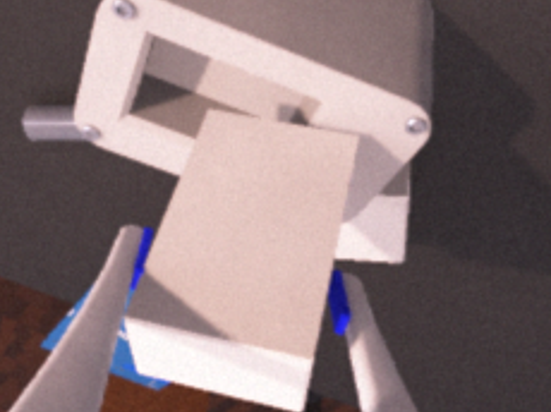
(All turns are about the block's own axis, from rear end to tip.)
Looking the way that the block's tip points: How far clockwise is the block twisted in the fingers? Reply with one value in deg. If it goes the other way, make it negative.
-13

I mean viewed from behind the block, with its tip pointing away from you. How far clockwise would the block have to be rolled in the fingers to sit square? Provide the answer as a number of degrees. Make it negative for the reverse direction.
+13
